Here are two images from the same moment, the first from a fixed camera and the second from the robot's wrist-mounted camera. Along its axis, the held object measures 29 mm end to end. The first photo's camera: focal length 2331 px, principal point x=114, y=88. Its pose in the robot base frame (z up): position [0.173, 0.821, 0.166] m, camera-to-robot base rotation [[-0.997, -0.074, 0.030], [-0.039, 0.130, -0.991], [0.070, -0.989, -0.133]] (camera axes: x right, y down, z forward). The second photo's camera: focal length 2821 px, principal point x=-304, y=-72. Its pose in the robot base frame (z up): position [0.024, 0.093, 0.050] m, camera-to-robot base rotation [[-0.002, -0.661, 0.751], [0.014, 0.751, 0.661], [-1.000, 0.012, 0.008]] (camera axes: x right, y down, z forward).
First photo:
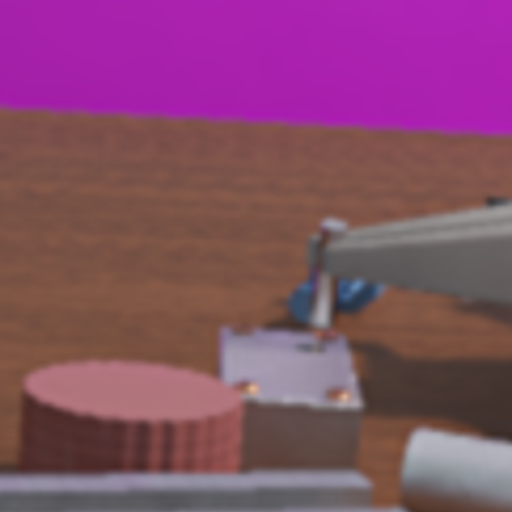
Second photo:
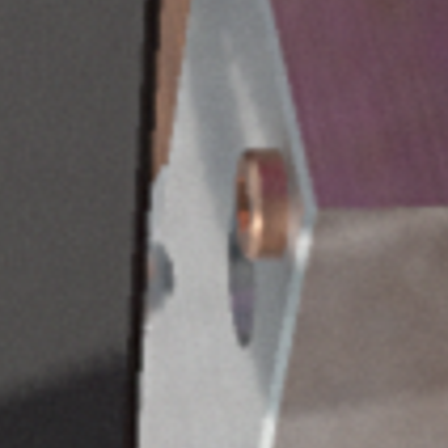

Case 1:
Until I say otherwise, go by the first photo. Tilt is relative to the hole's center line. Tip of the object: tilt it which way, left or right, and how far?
3.0° to the right

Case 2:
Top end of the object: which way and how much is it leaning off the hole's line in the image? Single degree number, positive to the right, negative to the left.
3.0°

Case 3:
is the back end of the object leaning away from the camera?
no

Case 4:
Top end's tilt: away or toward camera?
toward

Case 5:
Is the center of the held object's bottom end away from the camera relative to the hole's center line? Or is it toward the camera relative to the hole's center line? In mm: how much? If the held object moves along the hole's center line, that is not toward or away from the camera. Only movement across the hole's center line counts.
Away, 3.5 mm

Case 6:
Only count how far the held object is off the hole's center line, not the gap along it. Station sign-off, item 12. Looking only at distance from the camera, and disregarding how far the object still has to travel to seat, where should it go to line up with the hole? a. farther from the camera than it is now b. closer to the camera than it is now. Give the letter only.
b

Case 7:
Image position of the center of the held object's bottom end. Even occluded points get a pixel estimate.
x=320, y=329

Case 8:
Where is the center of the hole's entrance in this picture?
x=309, y=348

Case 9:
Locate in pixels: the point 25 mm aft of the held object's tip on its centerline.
x=333, y=240

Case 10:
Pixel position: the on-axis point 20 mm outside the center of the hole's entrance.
x=315, y=274

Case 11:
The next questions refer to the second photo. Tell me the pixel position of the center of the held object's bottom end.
x=172, y=272

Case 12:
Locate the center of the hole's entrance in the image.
x=241, y=275

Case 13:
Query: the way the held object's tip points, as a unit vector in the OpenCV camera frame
[0.99, -0.13, -0.05]

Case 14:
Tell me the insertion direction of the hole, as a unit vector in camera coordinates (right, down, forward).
[1.00, -0.01, -0.01]

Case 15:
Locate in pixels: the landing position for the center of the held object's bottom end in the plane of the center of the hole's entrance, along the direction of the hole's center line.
x=254, y=271

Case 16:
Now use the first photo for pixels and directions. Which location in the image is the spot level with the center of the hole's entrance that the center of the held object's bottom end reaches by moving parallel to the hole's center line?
x=319, y=346

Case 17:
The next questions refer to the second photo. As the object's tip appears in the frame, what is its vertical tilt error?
Tip tilted up
